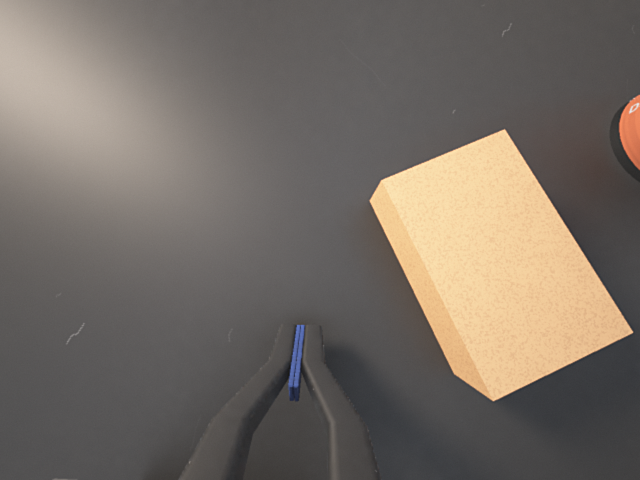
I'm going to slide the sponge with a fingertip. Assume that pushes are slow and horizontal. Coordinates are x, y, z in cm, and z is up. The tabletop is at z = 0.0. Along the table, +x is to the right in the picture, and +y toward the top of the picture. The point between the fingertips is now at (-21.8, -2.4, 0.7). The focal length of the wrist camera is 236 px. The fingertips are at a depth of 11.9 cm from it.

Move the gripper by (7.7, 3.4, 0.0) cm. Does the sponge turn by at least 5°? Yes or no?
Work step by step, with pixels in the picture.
The push goes from (301, 331) to (447, 264).
In the picture, it goes mostly right.
The center of mass is at (478, 255). Projected to the push's height, it's at (469, 256).
The push's line passes through the center of mass.
Pushing right, through the center of mass, slides it with almost no turn.
Answer: No

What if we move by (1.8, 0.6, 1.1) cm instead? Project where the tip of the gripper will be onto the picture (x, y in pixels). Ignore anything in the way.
(337, 323)

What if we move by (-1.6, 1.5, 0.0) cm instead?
(271, 302)
